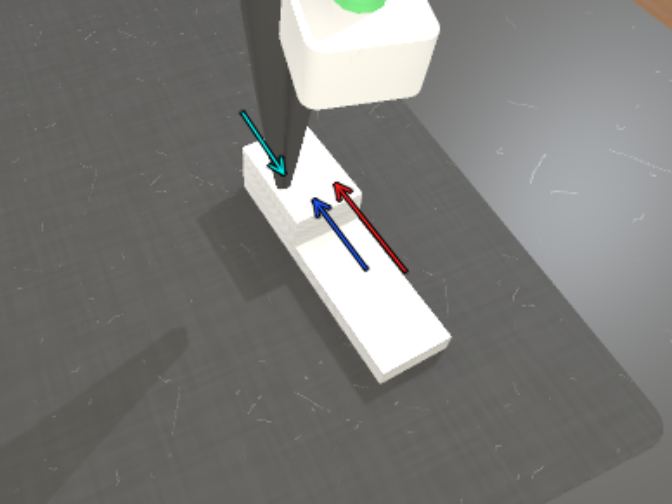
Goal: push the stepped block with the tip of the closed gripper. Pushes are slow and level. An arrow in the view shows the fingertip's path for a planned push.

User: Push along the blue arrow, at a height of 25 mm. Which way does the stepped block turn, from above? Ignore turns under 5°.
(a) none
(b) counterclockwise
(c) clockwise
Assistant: a
